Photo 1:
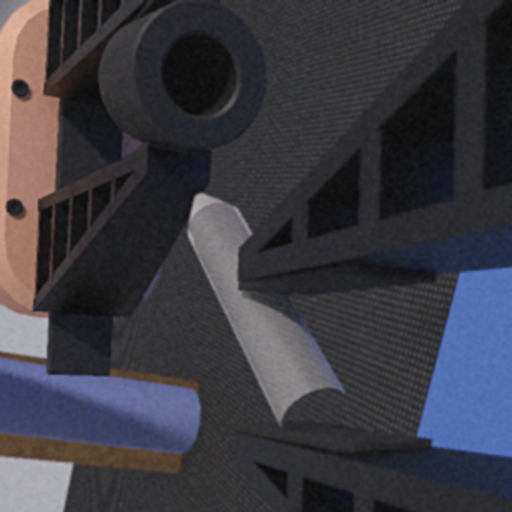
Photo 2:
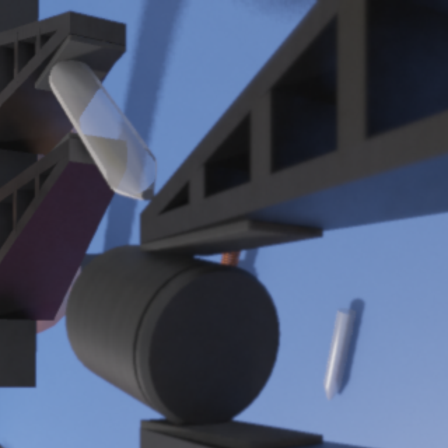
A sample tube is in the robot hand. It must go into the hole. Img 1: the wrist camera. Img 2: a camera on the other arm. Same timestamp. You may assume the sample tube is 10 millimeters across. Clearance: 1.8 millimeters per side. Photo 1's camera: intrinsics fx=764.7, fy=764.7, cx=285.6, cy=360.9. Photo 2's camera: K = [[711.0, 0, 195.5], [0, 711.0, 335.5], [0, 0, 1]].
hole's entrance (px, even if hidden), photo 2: x=129, y=313
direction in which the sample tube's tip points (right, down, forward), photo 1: [-0.36, -0.67, 0.65]
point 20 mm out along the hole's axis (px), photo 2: x=85, y=295
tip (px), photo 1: x=200, y=199
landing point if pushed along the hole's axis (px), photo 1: x=198, y=198
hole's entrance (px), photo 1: x=201, y=75
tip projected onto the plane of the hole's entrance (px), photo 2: x=152, y=195
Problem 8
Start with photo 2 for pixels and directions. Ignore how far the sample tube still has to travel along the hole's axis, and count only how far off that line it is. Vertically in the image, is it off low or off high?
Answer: High
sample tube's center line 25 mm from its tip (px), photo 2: x=108, y=134
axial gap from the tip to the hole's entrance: 1.5 mm
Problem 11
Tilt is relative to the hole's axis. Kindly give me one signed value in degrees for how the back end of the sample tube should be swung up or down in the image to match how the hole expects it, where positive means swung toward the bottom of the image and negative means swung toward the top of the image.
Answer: +26.9°
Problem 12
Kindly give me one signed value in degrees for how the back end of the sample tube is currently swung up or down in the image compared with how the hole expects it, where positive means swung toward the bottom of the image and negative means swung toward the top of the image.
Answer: -26.9°
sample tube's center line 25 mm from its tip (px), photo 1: x=244, y=282
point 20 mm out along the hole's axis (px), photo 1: x=243, y=68
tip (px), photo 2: x=148, y=194
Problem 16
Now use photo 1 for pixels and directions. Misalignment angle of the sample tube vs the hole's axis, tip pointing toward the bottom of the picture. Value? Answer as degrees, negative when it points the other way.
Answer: -26.9
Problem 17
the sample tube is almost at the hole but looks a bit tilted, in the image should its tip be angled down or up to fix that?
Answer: its tip should be angled down.
